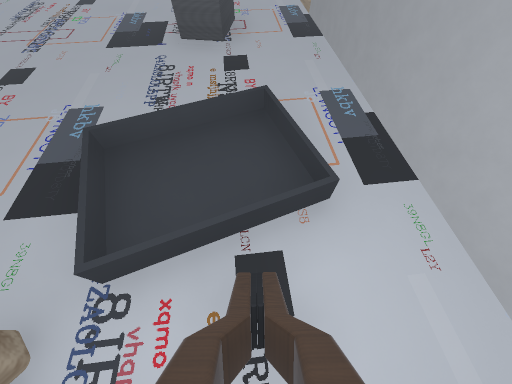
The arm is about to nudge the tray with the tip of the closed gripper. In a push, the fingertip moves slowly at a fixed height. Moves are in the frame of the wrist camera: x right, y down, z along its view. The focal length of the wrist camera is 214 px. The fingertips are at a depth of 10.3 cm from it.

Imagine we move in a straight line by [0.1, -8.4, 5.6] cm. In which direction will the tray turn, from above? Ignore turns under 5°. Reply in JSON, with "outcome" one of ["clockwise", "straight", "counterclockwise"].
{"outcome": "counterclockwise"}

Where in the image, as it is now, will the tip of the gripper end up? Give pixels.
[257, 142]

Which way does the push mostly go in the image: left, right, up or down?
up

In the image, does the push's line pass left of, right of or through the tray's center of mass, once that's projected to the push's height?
Right of it
